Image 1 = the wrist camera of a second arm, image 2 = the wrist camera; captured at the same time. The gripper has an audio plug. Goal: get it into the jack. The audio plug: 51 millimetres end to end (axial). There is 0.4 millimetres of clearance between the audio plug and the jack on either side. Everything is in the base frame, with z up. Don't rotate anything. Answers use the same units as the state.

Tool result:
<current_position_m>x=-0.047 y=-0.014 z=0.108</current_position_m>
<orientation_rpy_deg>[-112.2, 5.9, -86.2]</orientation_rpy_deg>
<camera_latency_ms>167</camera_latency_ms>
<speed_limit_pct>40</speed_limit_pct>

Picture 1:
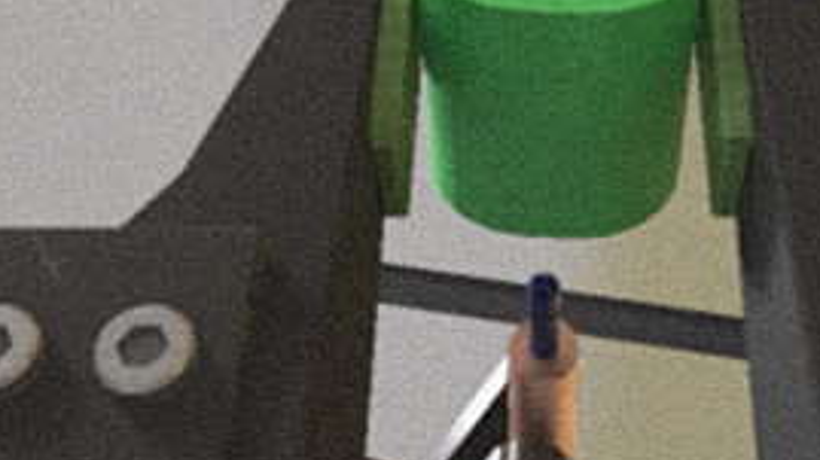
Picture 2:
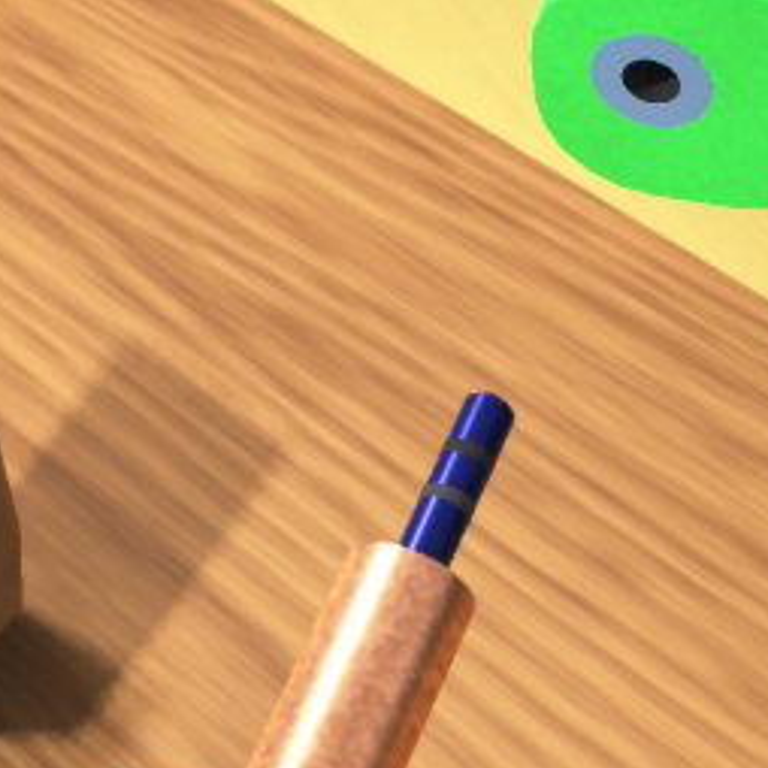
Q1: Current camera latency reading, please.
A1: 167 ms
